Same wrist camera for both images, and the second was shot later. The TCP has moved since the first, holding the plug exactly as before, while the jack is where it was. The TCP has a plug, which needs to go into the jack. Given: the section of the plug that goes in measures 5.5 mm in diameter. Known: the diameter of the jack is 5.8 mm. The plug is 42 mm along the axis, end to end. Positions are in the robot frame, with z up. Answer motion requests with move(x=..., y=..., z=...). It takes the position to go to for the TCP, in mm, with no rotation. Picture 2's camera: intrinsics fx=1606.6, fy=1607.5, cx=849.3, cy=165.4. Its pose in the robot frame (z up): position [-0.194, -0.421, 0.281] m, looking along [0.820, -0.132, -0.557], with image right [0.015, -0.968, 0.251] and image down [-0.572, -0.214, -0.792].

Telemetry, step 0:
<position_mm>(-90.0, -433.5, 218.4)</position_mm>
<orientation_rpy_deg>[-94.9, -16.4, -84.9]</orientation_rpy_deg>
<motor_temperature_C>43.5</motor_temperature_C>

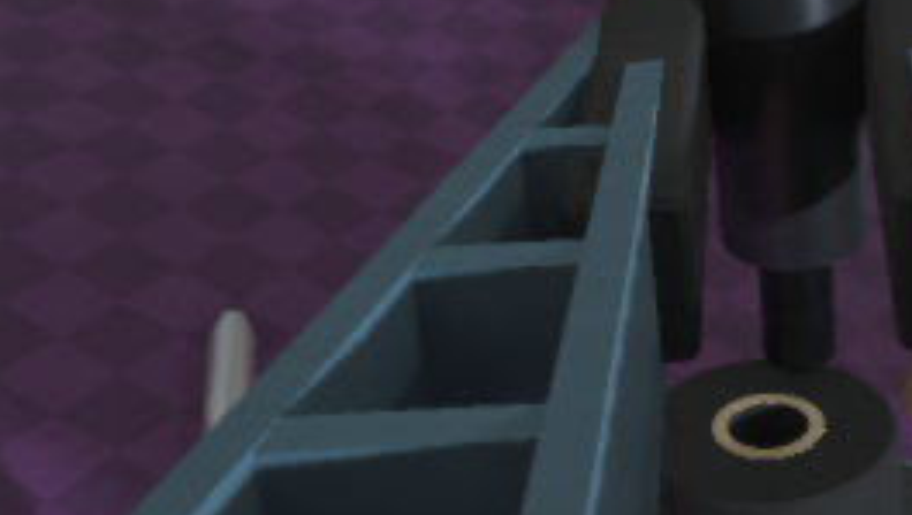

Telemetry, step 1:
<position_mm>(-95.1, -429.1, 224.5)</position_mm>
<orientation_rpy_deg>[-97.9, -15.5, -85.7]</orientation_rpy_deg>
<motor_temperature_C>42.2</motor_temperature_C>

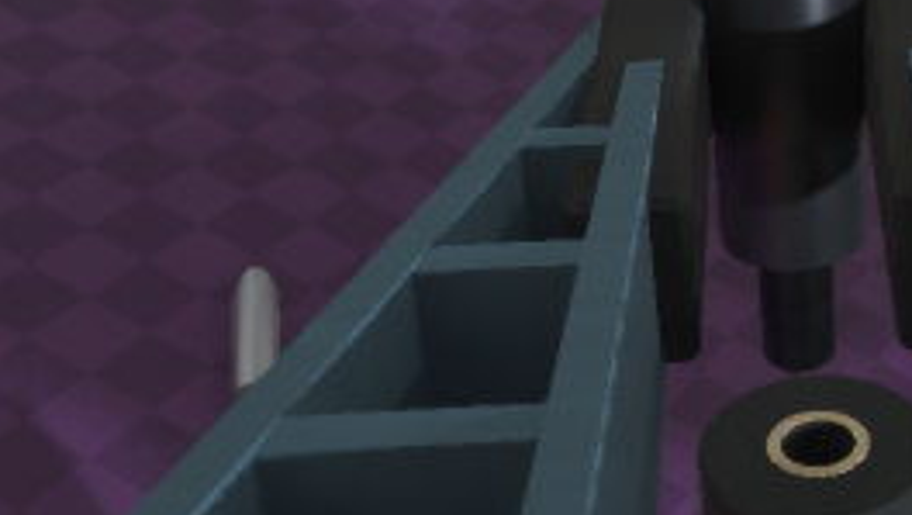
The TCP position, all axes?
(-95.1, -429.1, 224.5)
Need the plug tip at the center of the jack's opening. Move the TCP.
move(x=-97.1, y=-432.1, z=218.3)
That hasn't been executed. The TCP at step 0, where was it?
(-90.0, -433.5, 218.4)
